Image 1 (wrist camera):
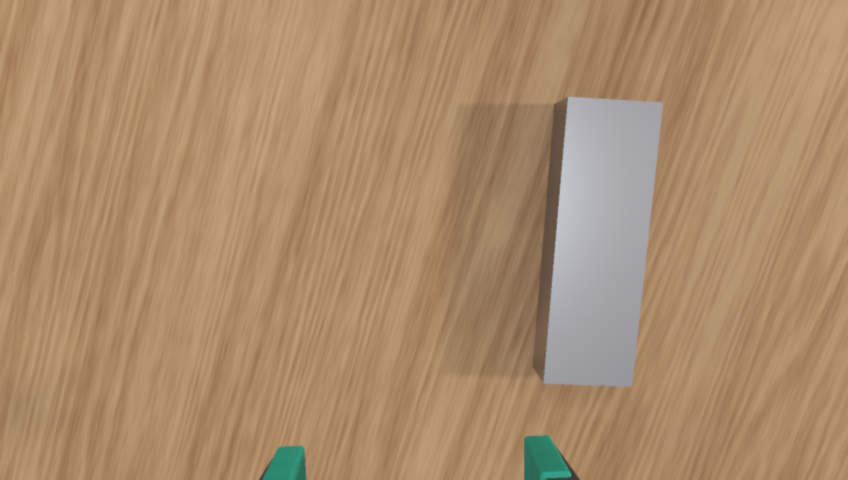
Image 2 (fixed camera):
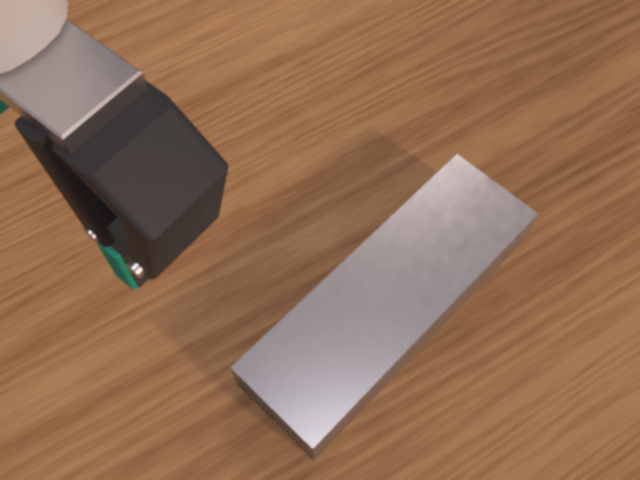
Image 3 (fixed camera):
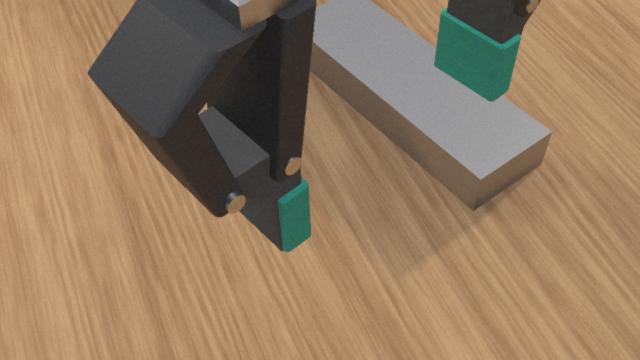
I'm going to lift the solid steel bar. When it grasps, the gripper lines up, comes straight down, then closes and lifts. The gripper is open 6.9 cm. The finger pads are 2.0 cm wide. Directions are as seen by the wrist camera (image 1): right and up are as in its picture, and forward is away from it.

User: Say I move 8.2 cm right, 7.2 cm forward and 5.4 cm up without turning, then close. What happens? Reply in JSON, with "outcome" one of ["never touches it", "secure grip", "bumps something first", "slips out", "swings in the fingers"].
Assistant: {"outcome": "secure grip"}

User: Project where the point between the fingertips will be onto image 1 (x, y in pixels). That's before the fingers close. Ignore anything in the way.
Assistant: (595, 283)

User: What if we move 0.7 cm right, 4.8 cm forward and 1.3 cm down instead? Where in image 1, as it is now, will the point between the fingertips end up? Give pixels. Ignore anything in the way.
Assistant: (435, 451)

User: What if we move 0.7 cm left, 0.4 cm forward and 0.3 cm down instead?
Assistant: (395, 478)
